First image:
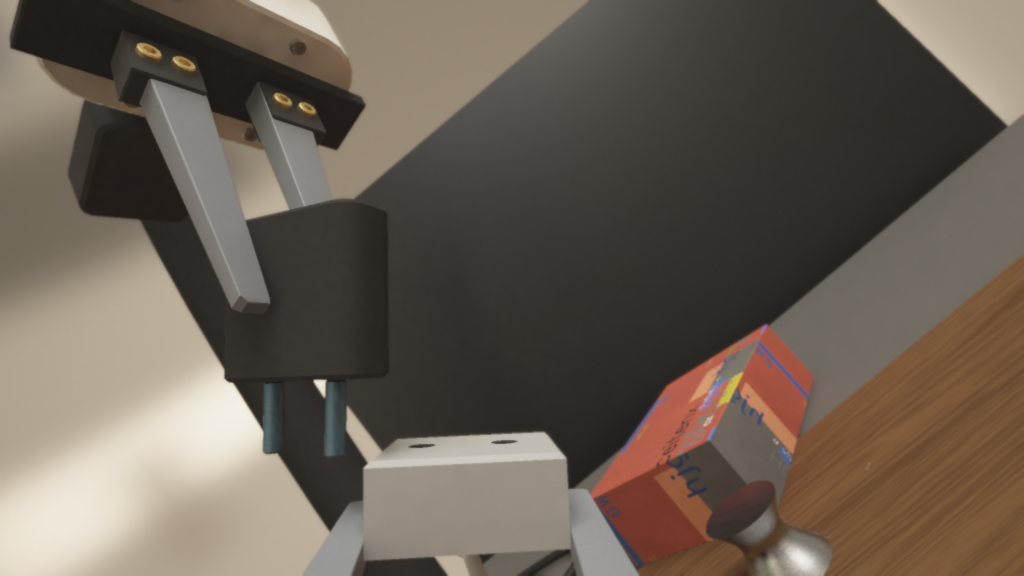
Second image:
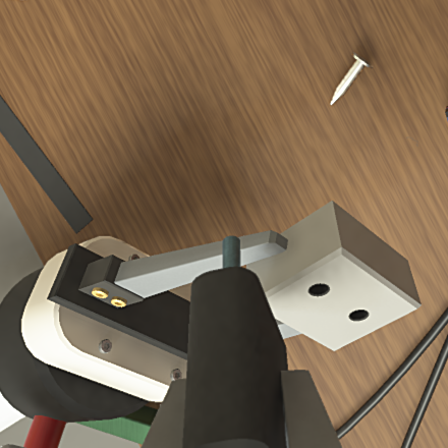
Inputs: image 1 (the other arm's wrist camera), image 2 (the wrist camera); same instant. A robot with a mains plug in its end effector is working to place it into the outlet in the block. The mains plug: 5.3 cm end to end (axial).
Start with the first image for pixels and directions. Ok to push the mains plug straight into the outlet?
Not yet. Twist the mains plug 30° anticlockwise, as seen from its back end. Shift the mains plug 34.9 mm to the right. Then push it straight in.
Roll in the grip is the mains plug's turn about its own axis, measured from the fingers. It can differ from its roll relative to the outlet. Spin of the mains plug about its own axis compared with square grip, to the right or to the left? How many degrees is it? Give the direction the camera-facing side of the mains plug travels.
right, 12°
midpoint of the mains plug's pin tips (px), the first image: (303, 454)
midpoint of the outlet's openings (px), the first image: (463, 443)
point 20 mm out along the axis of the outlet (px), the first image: (460, 356)
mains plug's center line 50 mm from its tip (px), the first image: (306, 230)
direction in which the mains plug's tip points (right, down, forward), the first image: [0.04, 0.99, -0.14]
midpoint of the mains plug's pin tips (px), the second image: (241, 262)
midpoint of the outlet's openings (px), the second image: (339, 303)
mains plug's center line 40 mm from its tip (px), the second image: (245, 419)
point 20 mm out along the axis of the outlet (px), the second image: (351, 368)
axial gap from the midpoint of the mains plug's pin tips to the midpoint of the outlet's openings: 0.2 mm
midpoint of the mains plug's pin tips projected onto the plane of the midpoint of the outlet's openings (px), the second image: (241, 262)
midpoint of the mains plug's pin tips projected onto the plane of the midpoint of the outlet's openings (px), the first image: (303, 455)
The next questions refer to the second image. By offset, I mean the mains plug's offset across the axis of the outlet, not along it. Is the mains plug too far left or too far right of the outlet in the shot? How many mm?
Left, 25.5 mm
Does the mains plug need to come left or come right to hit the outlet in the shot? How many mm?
Right, 25.5 mm
